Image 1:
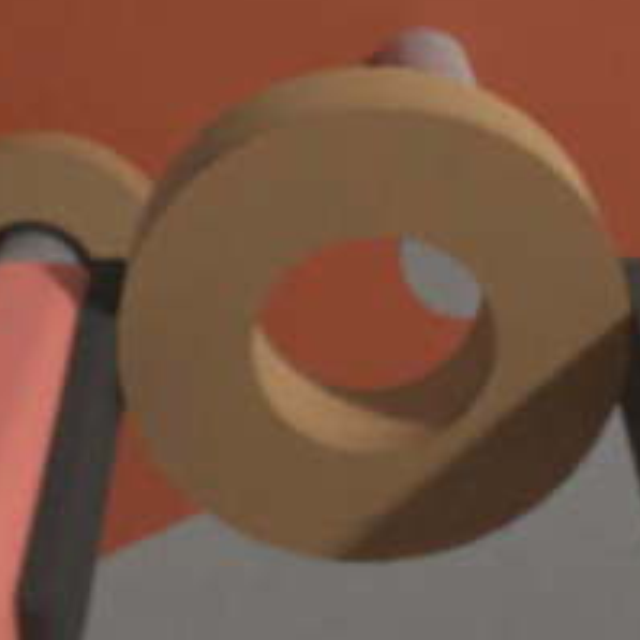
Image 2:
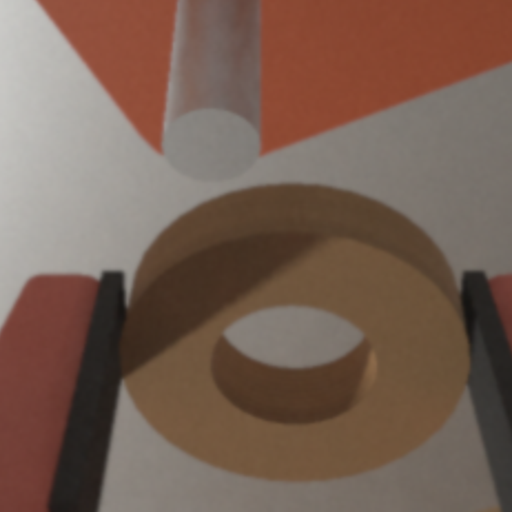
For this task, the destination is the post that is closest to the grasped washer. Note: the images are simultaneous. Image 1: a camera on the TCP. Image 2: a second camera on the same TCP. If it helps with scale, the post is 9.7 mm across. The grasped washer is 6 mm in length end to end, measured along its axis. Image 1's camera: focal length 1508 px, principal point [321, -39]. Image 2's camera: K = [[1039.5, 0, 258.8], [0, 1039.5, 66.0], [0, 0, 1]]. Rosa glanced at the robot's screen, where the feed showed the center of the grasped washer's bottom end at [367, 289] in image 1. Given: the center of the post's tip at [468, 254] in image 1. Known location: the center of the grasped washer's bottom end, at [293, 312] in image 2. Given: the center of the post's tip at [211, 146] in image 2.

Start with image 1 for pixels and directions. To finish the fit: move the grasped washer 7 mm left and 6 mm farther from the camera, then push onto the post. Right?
Not yet. That move goes the wrong way. Swing the grasped washer's rear end 7° closer to the camera, pivoting on its leading end. Shift the grasped washer 7 mm right and 6 mm farther from the camera. Then push it straight on.
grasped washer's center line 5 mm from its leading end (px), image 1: [373, 333]
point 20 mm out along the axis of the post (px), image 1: [501, 380]
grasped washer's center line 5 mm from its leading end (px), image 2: [293, 354]
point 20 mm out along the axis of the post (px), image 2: [202, 307]
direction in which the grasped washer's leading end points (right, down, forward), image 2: [0.04, -0.51, 0.86]
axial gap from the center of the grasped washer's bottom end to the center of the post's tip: 17 mm
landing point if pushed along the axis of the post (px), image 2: [289, 178]
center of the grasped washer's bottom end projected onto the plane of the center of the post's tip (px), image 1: [360, 195]

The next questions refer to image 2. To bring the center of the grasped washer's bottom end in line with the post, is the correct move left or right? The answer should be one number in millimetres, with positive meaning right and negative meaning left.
-8

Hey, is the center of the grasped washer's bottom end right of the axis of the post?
yes
